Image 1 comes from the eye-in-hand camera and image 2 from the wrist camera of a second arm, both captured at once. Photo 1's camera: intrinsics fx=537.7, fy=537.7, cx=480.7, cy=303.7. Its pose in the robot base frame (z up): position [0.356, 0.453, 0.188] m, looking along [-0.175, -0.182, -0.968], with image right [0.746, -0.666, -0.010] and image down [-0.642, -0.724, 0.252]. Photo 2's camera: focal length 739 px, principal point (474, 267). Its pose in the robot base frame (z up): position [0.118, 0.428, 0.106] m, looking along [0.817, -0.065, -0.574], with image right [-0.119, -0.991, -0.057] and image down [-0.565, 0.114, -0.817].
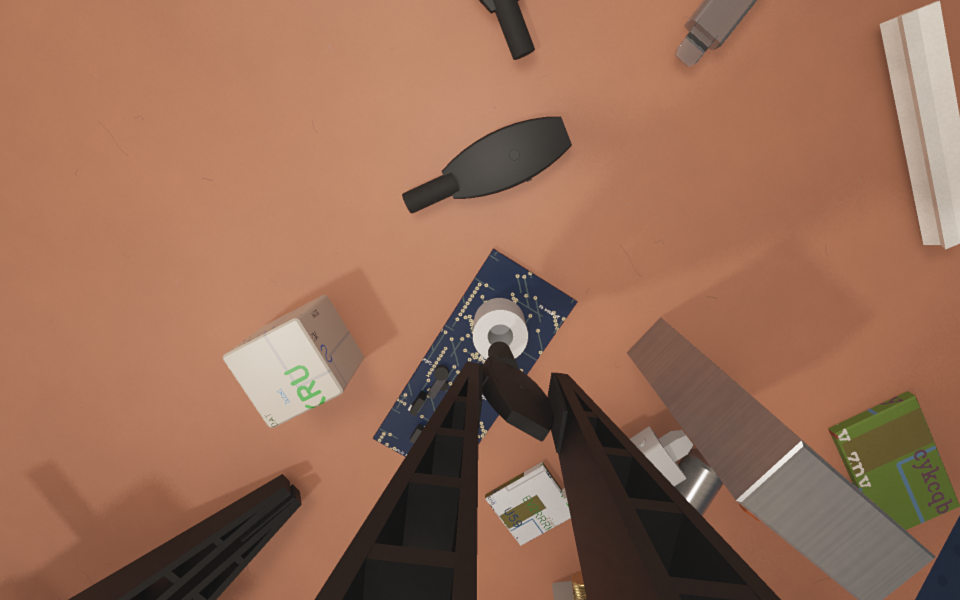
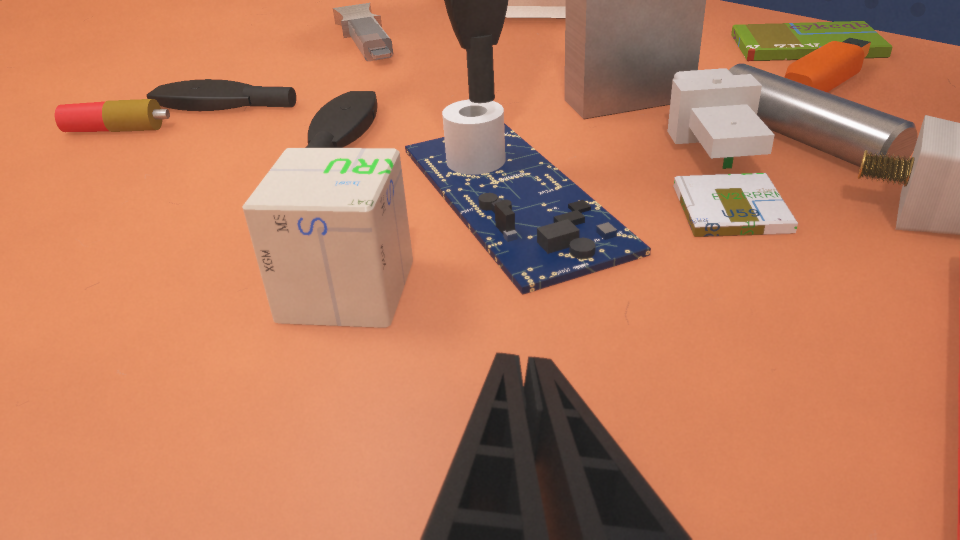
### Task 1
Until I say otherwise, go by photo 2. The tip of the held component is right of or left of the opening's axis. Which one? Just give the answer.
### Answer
right

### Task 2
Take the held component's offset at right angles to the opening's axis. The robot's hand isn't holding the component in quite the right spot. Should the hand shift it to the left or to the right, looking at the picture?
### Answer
It should shift it to the left.

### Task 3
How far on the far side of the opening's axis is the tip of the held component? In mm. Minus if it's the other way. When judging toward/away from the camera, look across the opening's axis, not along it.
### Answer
-3

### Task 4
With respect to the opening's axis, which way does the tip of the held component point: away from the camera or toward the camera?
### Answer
toward
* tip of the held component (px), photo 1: (499, 352)
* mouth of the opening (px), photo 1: (500, 336)
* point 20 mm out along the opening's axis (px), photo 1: (502, 357)
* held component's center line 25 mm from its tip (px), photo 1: (508, 377)
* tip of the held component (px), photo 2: (482, 99)
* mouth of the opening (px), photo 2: (473, 111)
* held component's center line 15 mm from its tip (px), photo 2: (479, 46)
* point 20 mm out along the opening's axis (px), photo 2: (468, 43)
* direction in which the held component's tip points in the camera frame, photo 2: [0.06, 0.87, 0.49]
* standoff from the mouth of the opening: 4 mm
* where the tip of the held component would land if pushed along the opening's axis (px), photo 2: (482, 114)
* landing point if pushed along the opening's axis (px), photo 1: (498, 347)
